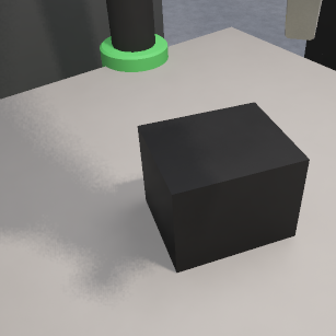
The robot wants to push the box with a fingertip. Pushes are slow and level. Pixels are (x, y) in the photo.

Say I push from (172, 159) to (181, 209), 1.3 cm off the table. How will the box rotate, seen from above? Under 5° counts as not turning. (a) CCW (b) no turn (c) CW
a
